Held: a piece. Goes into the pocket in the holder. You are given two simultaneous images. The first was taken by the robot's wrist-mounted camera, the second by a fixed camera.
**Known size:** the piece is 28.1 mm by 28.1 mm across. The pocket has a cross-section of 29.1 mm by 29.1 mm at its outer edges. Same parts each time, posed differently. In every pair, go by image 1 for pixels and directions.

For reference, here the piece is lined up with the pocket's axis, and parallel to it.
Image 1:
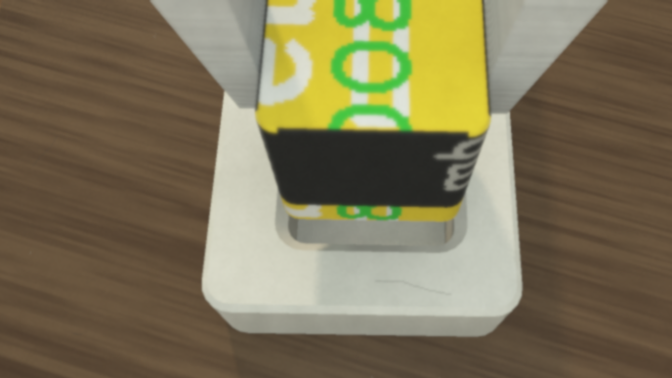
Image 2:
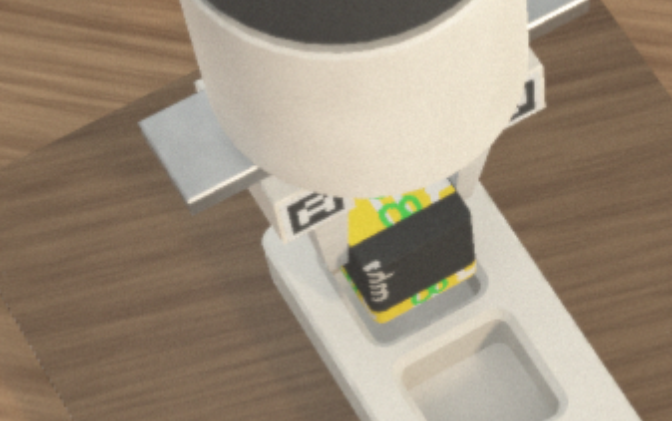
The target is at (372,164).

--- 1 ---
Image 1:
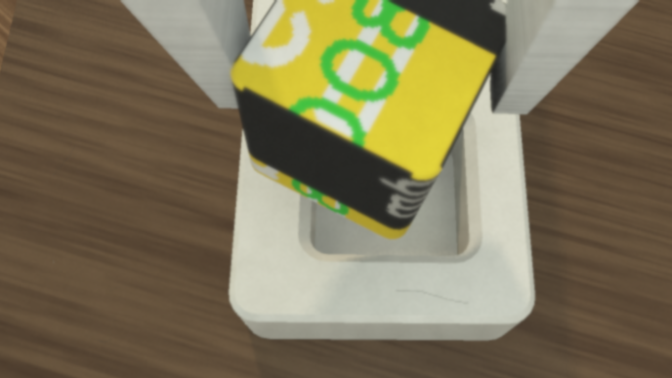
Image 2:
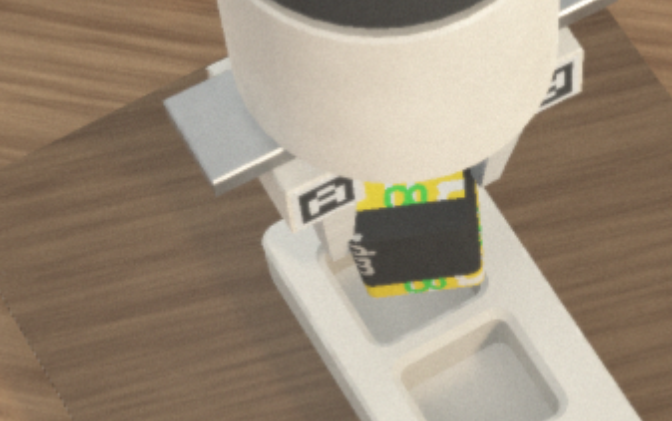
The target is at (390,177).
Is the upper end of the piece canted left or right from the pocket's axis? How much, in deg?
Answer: Right, 4.5°
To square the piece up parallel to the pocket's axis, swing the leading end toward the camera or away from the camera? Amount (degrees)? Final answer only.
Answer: Toward, 3.5°
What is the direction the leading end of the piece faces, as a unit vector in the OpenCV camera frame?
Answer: [-0.11, 0.26, 0.96]
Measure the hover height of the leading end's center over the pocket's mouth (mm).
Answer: 11.8 mm

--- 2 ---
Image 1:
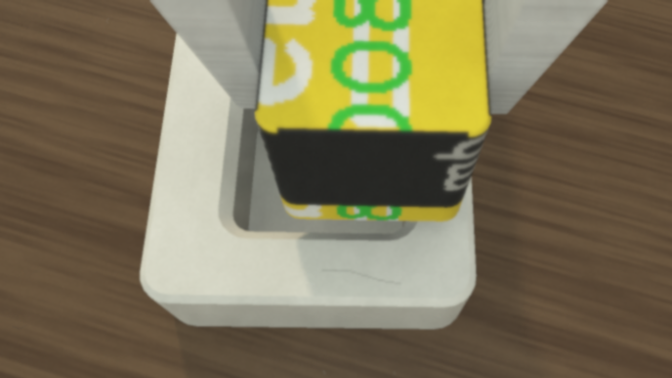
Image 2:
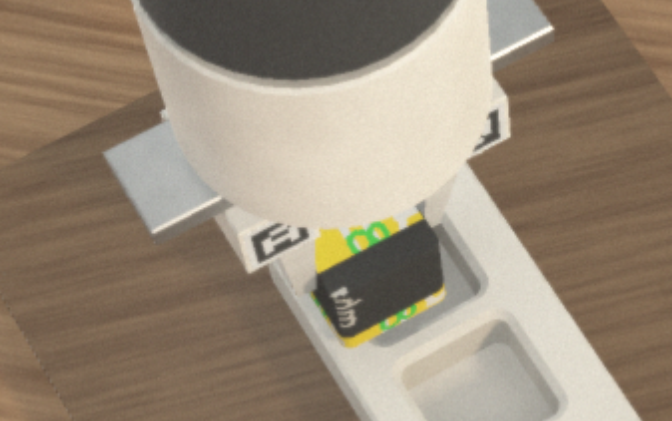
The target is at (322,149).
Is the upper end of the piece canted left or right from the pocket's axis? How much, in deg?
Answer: 0.0°
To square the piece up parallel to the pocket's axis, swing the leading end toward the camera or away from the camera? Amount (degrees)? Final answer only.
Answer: 0.0°
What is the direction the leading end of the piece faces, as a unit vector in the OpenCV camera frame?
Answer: [-0.02, 0.34, 0.94]
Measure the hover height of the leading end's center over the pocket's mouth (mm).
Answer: 2.6 mm

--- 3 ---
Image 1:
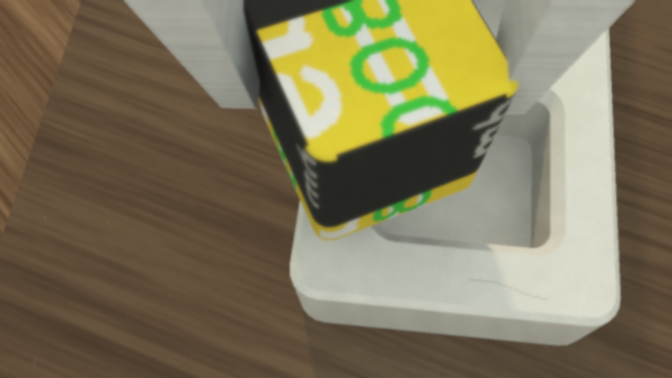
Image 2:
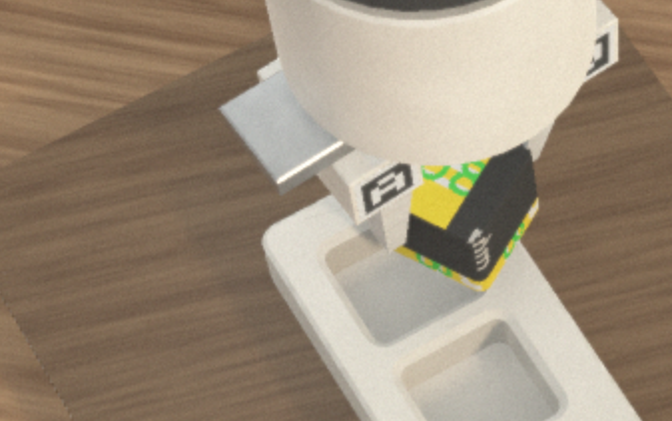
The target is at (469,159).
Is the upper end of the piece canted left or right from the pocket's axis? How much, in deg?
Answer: Right, 2.8°
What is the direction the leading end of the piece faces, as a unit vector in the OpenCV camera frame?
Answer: [-0.07, 0.34, 0.94]
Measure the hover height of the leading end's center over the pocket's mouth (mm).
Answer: 3.6 mm

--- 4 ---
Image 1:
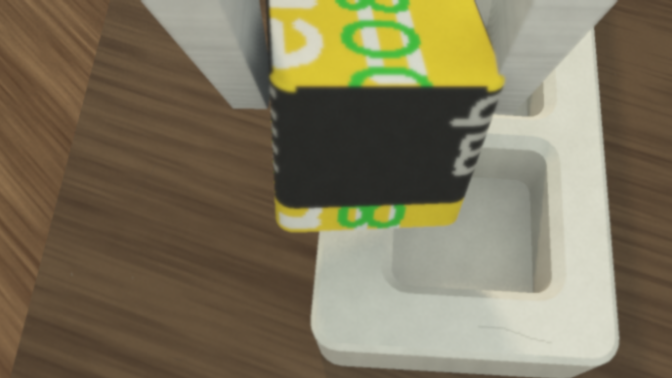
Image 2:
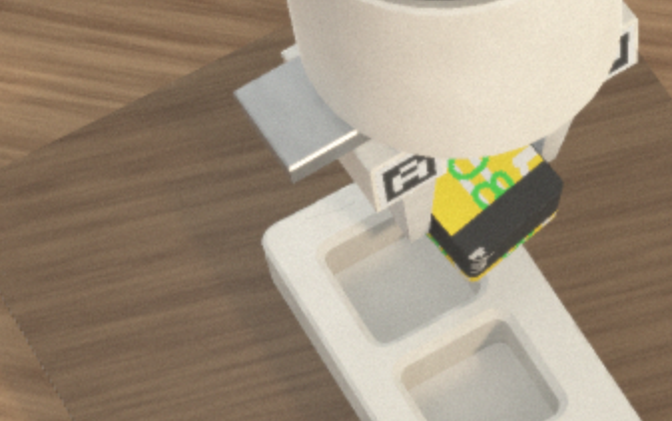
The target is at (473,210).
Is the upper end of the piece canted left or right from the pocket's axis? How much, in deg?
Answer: Right, 2.2°
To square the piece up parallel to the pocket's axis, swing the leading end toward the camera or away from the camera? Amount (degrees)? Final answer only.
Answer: Away, 16.4°
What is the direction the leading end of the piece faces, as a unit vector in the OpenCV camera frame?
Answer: [-0.11, 0.58, 0.81]
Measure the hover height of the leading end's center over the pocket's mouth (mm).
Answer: 13.8 mm
